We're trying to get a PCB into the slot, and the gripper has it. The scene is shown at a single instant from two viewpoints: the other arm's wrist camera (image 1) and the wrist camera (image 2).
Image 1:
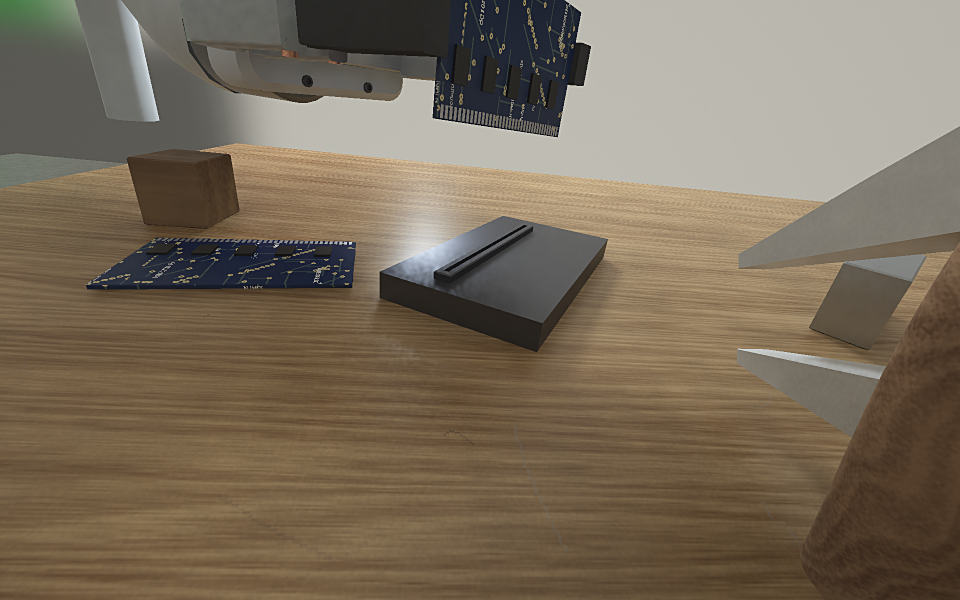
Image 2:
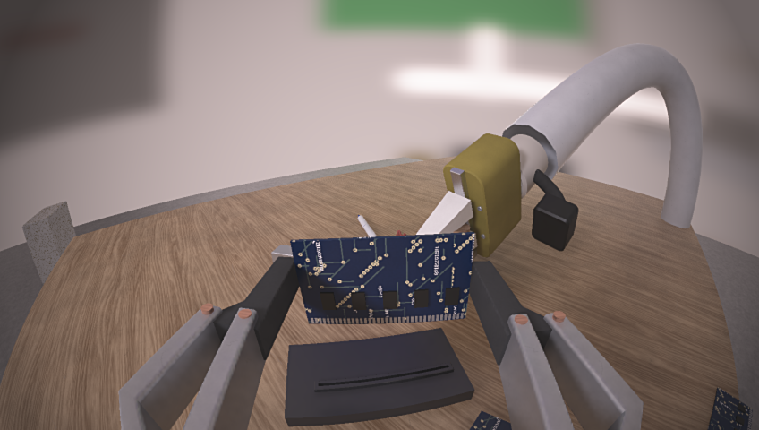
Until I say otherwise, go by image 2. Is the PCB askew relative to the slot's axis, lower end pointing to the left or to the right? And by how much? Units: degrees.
Right, 3 deg
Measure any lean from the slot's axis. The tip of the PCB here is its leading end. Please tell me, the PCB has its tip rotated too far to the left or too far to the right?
Too far to the right.
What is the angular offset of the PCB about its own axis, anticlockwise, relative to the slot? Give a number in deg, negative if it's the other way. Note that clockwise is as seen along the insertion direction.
-12
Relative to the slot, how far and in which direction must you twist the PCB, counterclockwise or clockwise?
Twist it 12° counterclockwise.
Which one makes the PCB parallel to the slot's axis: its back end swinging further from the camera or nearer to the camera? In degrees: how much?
Further, 1 deg
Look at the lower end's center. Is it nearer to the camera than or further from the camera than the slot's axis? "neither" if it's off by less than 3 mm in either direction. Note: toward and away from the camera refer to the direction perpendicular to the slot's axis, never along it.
neither
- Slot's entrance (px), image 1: (493, 243)
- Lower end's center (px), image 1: (507, 129)
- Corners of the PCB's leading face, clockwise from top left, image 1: (436, 118), (440, 119), (556, 137), (552, 136)
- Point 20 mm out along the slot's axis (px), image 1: (499, 194)
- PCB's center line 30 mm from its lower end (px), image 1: (521, 32)
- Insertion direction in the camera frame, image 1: [-0.10, 0.89, 0.44]
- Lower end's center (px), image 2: (386, 322)
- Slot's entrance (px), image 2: (385, 377)
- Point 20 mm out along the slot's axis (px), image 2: (385, 355)
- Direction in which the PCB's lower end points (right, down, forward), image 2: [0.06, 0.93, 0.36]
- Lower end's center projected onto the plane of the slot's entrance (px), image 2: (385, 377)
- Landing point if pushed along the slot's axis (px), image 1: (493, 243)
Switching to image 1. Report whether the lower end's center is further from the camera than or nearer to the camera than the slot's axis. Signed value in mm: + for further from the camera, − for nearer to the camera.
-0.1
